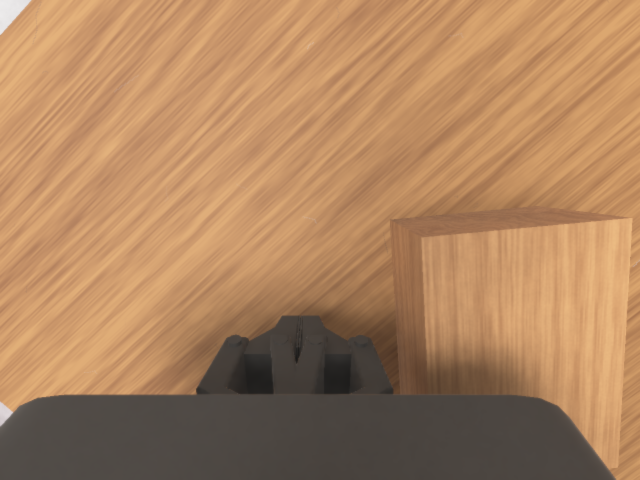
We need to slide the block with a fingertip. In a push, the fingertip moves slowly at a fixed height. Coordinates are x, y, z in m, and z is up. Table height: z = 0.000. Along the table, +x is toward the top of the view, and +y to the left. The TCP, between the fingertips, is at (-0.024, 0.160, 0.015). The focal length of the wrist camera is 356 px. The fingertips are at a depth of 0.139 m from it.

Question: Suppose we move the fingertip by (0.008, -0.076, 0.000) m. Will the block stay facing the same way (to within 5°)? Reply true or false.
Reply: true

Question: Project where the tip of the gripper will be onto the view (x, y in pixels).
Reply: (497, 320)

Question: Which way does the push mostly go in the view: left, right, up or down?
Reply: right

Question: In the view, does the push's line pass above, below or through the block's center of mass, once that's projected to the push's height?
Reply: Through it

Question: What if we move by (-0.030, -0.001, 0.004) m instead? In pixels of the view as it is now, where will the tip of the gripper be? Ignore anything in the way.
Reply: (304, 416)
